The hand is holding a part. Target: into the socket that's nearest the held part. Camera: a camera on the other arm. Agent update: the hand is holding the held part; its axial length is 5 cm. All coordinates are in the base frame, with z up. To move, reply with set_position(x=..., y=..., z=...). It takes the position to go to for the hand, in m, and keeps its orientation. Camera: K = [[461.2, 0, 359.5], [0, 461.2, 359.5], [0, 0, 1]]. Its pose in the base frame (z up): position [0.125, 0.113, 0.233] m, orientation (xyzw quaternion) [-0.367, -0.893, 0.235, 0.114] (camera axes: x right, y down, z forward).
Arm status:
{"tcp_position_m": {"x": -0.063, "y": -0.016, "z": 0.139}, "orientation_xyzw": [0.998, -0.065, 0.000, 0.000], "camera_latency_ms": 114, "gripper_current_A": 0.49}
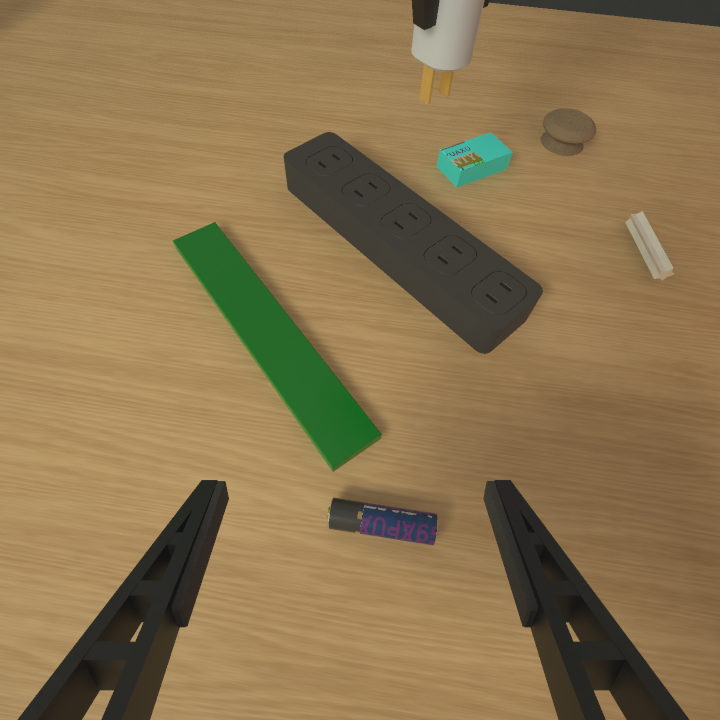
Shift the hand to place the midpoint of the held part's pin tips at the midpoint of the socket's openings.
set_position(x=-0.059, y=-0.019, z=0.061)

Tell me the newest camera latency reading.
114 ms
